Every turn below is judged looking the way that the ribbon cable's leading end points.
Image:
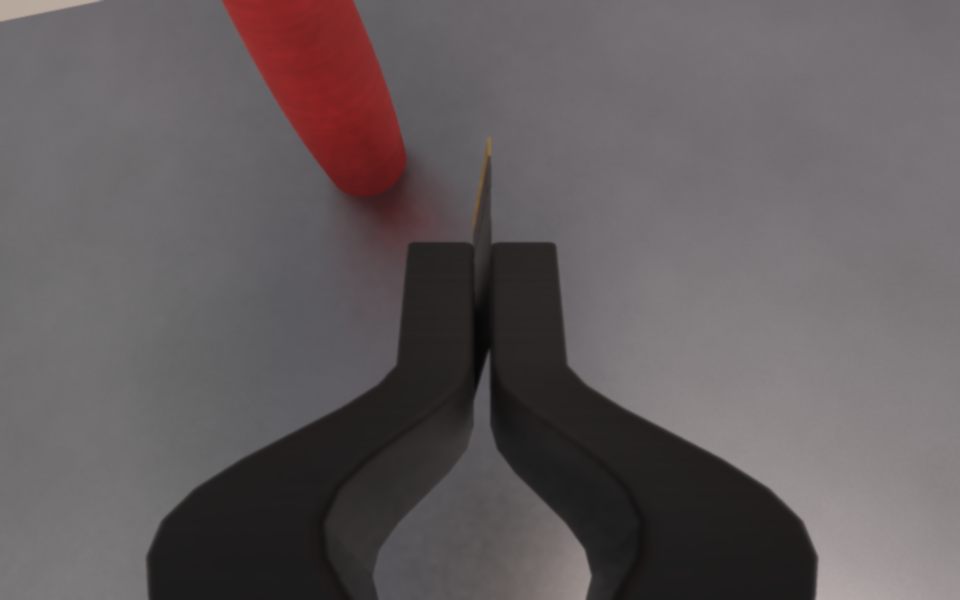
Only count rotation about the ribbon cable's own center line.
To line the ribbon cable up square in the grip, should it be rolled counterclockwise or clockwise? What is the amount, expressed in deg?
Counterclockwise, 8 degrees

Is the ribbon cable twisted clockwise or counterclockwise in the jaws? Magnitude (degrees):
Clockwise, 8 degrees
